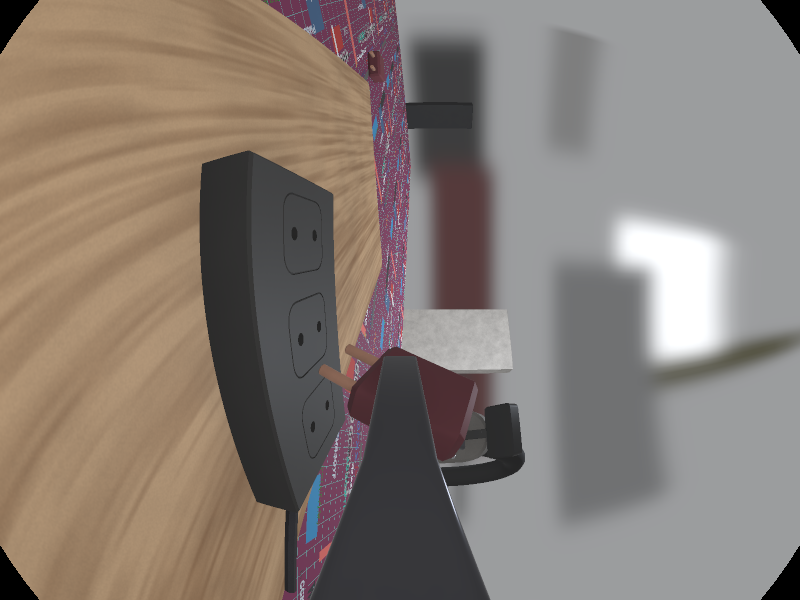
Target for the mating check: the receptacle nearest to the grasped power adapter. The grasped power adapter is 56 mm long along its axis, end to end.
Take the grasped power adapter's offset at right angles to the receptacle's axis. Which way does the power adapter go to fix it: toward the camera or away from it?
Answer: Toward the camera, 1.8 mm.
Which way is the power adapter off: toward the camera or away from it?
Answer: Away from the camera, 1.8 mm.
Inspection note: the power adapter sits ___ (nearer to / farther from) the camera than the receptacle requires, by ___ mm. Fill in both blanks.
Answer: Farther from, 1.8 mm
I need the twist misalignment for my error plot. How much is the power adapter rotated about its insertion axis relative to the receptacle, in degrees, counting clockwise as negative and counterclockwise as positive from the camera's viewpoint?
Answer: 9°
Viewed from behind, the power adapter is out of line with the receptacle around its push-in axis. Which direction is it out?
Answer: Counterclockwise
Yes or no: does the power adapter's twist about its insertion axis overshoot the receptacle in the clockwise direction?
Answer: No
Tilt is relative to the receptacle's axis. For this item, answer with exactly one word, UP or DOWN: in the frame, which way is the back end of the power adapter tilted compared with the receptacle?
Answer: DOWN
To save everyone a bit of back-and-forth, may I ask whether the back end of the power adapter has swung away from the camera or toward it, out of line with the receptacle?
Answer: Toward
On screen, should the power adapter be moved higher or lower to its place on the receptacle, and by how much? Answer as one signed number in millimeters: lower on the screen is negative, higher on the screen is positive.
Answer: +9.6 mm
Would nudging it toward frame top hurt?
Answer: No
